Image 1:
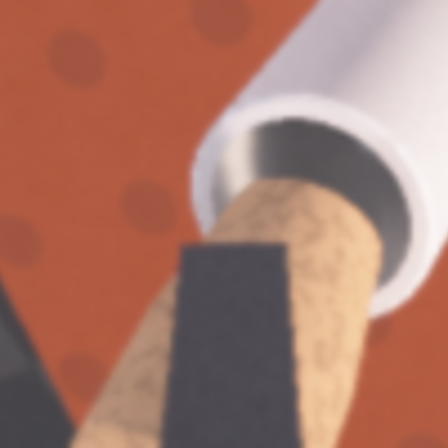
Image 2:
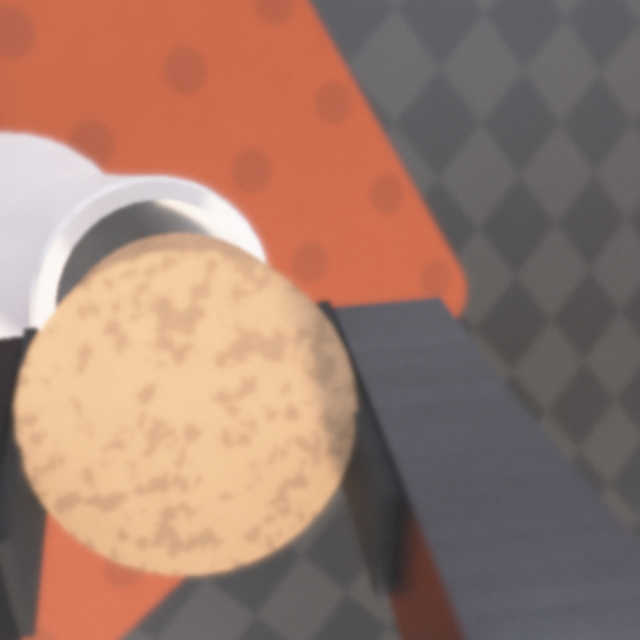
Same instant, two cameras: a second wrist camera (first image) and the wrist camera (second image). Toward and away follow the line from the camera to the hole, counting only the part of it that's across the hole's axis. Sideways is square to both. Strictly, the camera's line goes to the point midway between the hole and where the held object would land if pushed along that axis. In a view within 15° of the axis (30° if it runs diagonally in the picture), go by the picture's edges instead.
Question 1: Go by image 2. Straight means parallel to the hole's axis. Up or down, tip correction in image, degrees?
Down 10.1°
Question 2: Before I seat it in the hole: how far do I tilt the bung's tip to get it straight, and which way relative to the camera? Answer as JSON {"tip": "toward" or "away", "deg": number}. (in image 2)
{"tip": "toward", "deg": 17.8}
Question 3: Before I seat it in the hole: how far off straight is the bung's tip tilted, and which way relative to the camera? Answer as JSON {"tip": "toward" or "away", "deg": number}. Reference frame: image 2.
{"tip": "away", "deg": 17.8}
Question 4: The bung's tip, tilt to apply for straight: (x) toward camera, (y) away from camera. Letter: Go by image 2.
x
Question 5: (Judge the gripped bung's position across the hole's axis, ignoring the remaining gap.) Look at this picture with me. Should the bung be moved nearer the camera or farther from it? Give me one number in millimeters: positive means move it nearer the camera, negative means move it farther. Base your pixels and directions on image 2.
+1 mm
